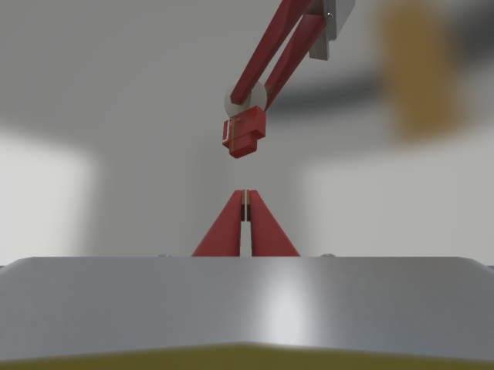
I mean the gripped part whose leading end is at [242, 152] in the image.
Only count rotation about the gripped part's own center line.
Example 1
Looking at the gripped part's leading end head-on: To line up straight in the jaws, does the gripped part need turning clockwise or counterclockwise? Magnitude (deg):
Clockwise, 23 degrees

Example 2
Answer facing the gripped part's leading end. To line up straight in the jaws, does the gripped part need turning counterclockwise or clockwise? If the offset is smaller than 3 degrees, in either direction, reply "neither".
Clockwise

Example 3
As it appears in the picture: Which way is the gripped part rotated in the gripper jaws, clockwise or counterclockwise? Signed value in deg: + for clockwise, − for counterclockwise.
-23

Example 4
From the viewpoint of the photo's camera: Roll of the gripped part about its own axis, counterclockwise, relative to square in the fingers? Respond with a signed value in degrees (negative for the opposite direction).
23
